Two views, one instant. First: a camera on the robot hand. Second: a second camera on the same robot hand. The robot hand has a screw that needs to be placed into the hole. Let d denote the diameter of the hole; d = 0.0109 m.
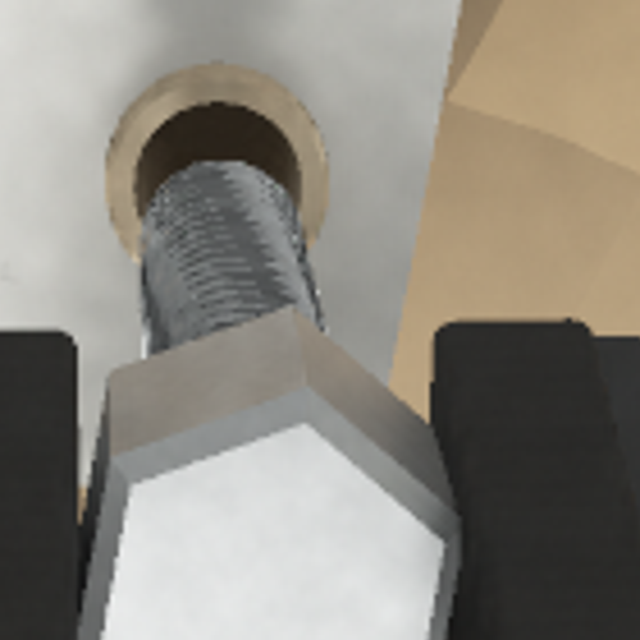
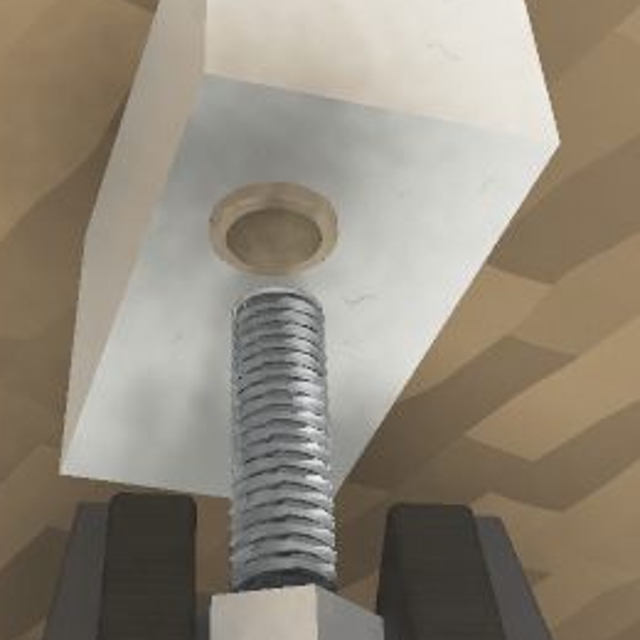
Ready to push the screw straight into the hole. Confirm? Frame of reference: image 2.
Yes. It's lined up and straight, so push it straight in.
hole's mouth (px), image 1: [217, 187]
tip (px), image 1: [220, 238]
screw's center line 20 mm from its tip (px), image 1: [239, 378]
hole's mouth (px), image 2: [273, 239]
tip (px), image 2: [277, 310]
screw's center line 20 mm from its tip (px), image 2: [281, 487]
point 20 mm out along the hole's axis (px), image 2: [278, 397]
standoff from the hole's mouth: 9.5 mm
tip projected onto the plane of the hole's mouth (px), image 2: [275, 240]
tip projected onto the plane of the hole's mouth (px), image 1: [214, 185]
